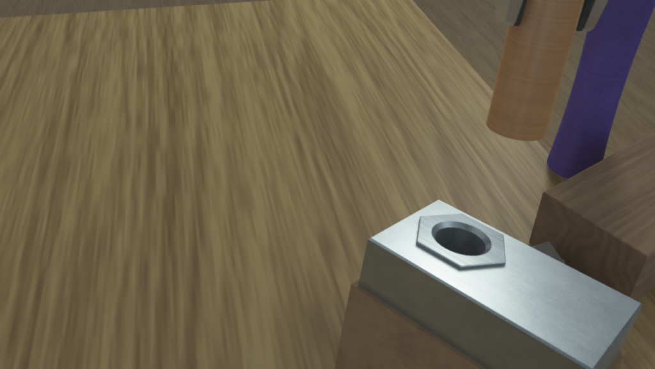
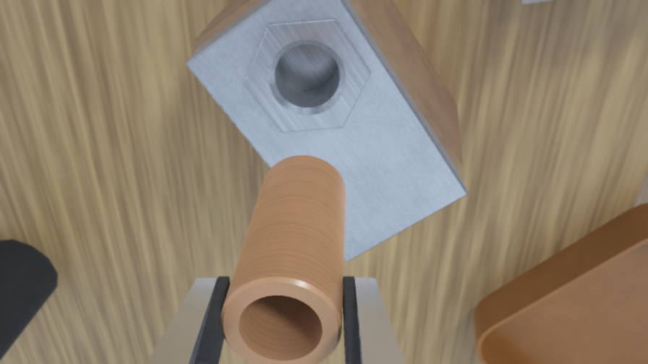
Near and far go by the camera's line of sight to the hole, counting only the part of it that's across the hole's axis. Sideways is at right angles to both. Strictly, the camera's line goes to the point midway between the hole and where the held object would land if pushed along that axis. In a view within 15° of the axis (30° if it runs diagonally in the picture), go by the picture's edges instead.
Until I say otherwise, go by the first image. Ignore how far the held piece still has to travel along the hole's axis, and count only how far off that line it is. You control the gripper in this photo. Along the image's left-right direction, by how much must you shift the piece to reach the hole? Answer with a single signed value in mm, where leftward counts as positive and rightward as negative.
+7.7 mm

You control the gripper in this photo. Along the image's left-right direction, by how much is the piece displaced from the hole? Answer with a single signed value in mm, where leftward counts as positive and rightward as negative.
-7.7 mm

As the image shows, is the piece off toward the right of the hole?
Yes

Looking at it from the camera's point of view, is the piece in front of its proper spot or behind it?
front

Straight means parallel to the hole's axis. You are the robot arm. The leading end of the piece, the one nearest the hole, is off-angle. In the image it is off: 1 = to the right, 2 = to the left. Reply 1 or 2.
1

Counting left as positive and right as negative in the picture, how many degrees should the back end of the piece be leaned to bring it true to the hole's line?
-3°

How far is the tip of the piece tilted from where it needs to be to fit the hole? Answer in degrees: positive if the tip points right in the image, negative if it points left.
+3°
